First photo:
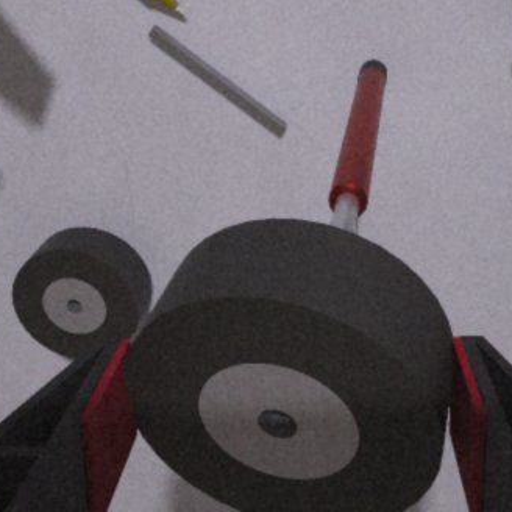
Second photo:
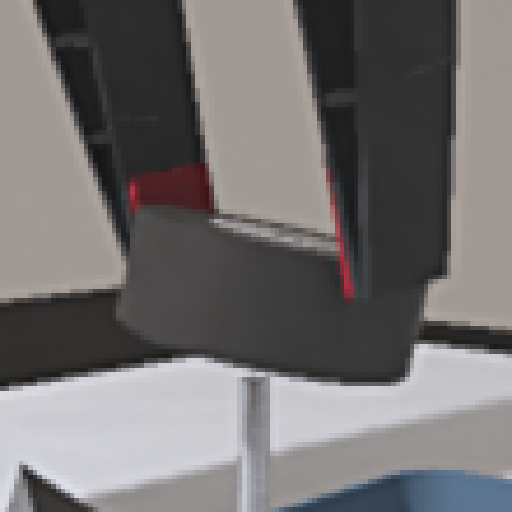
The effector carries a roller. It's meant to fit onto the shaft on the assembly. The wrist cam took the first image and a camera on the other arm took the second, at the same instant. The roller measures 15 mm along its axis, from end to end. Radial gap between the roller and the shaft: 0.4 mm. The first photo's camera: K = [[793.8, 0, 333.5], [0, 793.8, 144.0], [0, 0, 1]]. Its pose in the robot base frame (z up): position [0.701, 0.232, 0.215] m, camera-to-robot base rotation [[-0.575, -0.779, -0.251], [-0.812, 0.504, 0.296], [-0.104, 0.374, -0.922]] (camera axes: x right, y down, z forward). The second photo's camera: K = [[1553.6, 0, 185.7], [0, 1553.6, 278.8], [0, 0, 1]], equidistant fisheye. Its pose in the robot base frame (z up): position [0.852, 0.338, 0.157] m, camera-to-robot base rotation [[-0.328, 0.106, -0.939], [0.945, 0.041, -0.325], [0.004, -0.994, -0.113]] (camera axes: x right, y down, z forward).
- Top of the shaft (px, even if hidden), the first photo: x=324, y=318
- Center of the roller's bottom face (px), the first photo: x=308, y=333
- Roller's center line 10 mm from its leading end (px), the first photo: x=289, y=389
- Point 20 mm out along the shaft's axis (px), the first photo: x=305, y=415
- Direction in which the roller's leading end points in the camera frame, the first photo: [0.22, -0.51, 0.83]
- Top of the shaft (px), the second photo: x=254, y=378
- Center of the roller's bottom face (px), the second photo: x=261, y=348
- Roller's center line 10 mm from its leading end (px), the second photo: x=277, y=275
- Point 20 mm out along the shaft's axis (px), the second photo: x=256, y=230
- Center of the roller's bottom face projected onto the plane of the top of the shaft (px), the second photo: x=261, y=380
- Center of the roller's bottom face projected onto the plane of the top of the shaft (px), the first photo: x=312, y=316
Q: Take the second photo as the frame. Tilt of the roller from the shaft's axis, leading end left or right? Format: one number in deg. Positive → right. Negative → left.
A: -11.2
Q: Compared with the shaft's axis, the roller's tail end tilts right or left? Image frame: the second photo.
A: Right
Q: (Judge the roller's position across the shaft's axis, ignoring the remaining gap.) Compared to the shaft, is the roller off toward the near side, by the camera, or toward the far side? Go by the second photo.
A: Toward the near side, 1.5 mm.
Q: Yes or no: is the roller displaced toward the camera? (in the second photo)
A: Yes
